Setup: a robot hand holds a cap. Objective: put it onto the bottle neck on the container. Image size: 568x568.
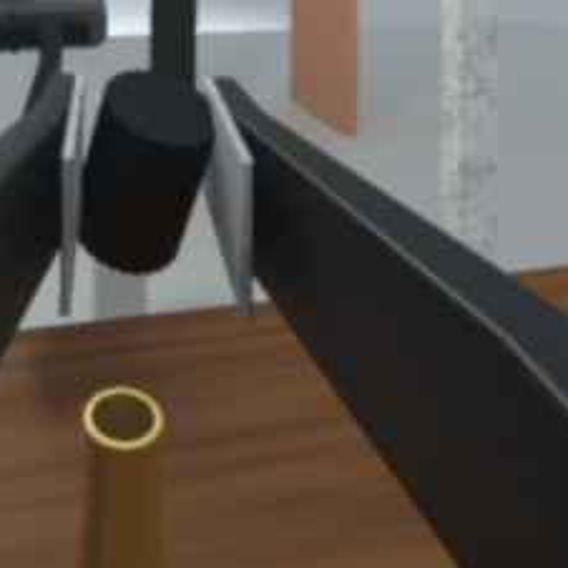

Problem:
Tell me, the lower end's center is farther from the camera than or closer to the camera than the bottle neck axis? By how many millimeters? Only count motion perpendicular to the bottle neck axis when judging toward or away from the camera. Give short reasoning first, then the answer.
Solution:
Lower end at [125, 227], bottle neck at [122, 416]
Gap along the axis ≈ 41.8 mm
Pushed straight on, it lands at [121, 446]
Its miss has a component of 30.7 px closer to the camera
Scale that way ≈ 4.0 px/mm
Offset = 30.7 / 4.0 = 7.7 mm
So: Closer, 7.7 mm
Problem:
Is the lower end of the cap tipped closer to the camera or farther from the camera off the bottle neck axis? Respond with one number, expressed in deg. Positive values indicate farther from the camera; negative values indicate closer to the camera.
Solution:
16
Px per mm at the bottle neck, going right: 4.9
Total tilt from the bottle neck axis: 21°
